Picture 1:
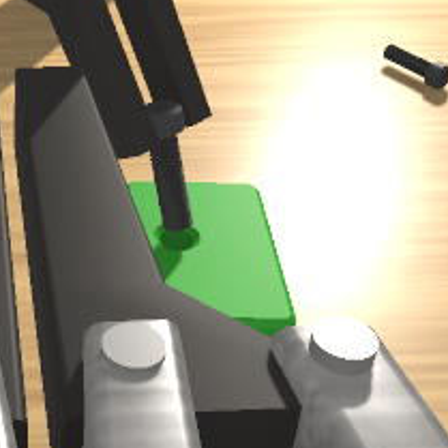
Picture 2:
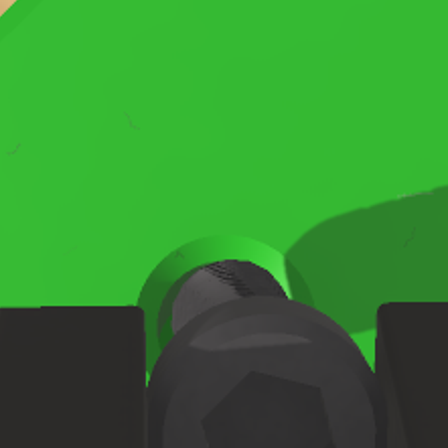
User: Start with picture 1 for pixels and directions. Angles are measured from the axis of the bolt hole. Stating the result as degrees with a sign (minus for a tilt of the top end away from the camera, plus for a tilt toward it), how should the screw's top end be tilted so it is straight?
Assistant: +9.4°

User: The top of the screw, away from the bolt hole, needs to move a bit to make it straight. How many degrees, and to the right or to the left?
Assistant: 14.7° to the right

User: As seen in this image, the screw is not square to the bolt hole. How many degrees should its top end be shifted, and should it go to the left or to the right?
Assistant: 14.7 degrees, to the right

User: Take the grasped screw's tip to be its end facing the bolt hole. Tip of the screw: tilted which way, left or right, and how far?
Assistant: 14.7° to the right
